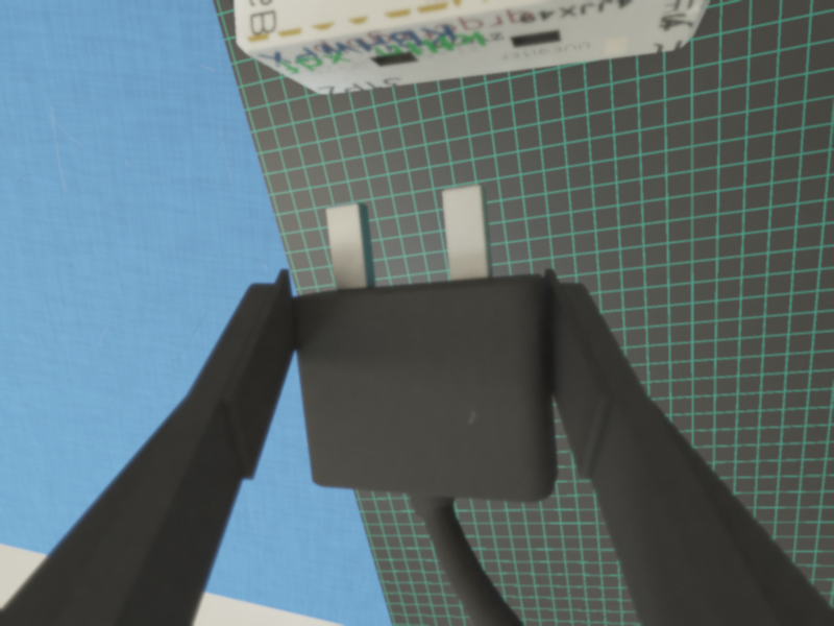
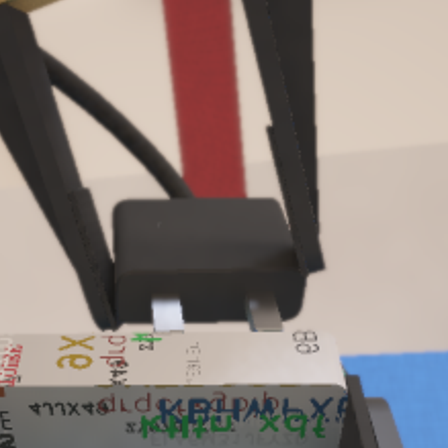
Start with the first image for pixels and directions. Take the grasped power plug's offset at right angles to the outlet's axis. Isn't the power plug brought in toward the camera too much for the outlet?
No

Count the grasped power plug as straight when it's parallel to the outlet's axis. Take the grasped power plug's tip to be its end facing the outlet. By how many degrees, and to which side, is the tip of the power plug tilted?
4.4° to the left

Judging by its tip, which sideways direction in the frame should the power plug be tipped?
Right

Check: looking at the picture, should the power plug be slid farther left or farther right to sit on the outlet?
Farther right
